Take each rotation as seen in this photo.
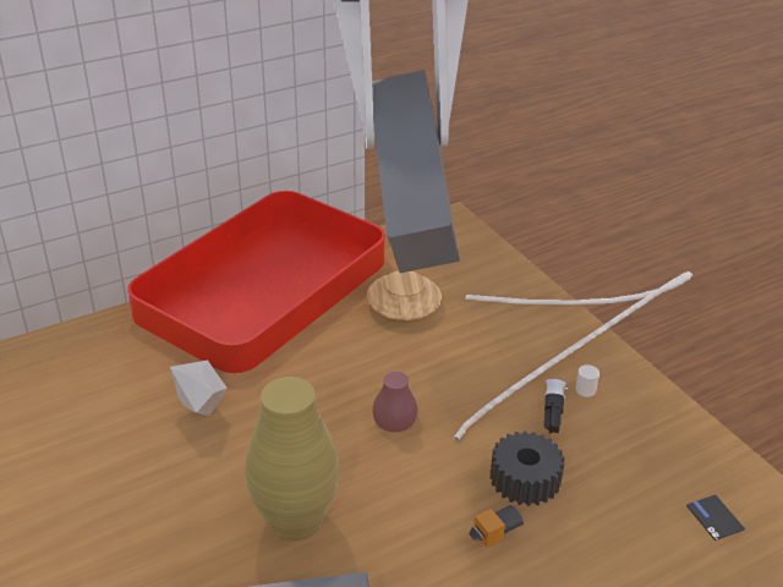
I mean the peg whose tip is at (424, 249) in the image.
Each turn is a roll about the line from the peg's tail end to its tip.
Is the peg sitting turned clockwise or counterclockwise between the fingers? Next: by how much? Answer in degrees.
14.2° counterclockwise
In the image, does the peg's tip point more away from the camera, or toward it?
Toward
